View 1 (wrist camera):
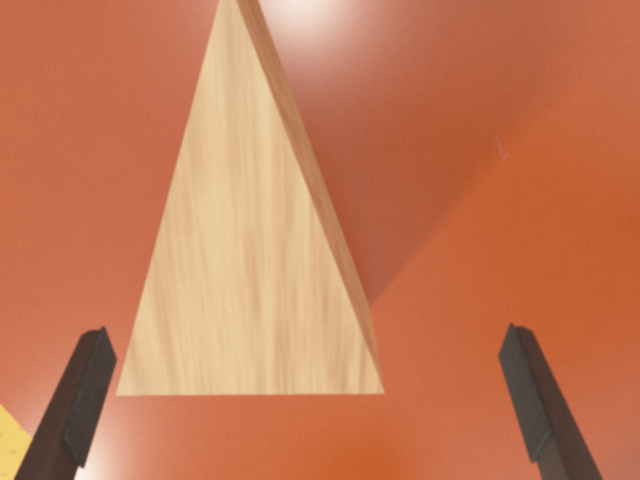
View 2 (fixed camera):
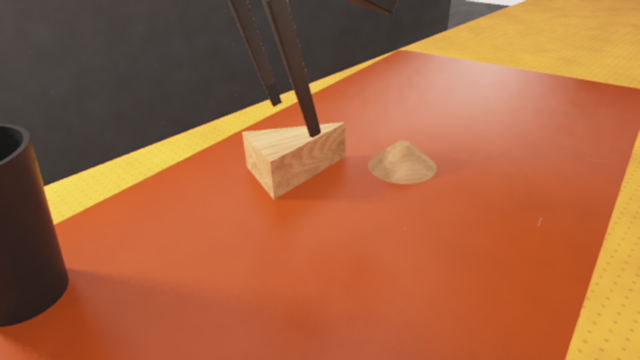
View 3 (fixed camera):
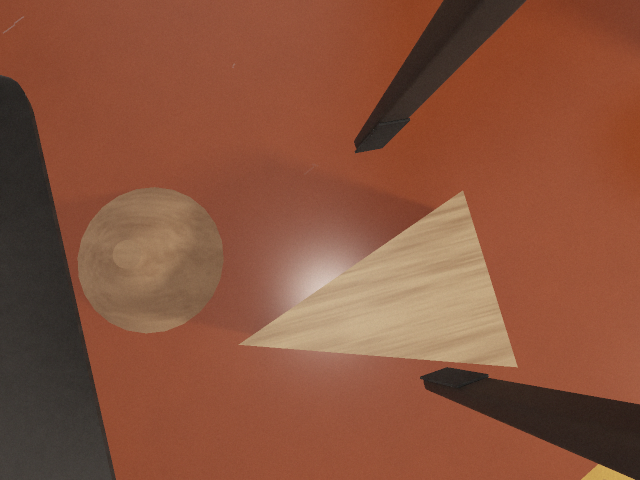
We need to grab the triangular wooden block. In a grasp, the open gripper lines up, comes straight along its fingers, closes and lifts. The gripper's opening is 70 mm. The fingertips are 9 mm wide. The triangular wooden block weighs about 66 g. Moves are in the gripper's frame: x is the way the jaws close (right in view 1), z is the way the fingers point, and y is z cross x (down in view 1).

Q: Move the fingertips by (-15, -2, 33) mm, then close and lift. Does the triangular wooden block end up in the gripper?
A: Yes.

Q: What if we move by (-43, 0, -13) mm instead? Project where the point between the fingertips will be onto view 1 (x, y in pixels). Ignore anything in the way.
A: (40, 410)

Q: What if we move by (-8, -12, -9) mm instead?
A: (254, 340)

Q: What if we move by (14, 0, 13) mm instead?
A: (380, 287)

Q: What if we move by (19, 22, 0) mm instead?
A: (403, 407)
